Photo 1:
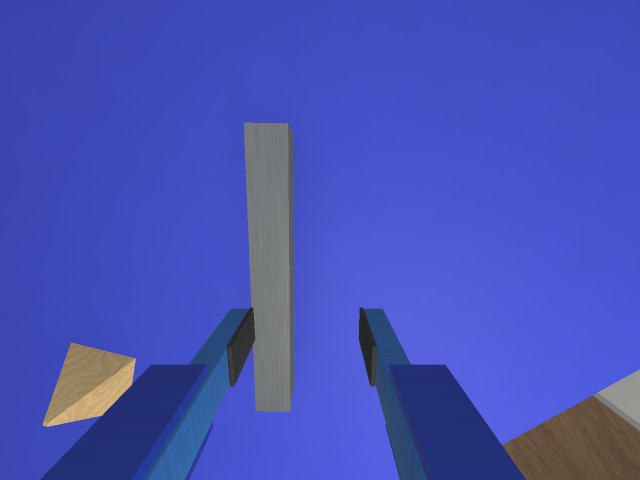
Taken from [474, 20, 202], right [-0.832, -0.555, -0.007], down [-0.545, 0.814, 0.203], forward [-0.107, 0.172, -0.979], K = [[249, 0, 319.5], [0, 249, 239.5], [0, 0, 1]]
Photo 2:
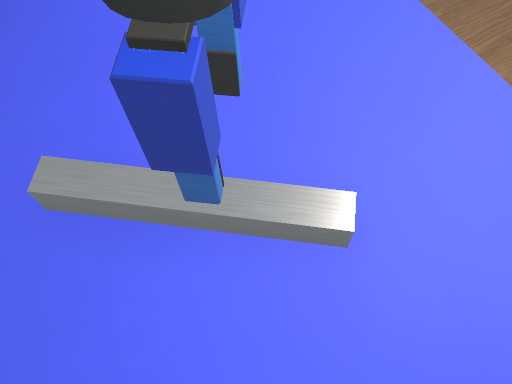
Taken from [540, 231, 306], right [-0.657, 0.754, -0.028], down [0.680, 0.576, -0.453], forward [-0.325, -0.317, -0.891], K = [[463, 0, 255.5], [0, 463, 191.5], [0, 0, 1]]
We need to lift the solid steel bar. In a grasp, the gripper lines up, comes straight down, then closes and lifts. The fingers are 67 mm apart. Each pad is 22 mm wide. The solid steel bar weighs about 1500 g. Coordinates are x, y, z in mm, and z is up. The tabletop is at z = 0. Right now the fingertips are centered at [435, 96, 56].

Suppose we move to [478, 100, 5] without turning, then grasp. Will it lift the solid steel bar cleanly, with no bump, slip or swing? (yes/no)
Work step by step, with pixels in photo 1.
Open fingertips: [224, 268] and [305, 268]
Their height above the table: 5 mm
Way in: clear.
The fingers overlap it by 25 mm from their tips.
Width at the pads: 28 mm
Once gripped, the pads press on it head-on.
Weight: about 1500 g
Center of mass: [273, 277], 4 mm horizontally from the middle of where it's gripped
The pads can hold that.
Answer: yes

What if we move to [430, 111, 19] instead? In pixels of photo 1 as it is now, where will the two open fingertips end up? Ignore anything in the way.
[262, 317] and [346, 316]

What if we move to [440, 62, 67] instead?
[272, 284] and [389, 283]

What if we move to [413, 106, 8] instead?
[286, 316] and [365, 316]
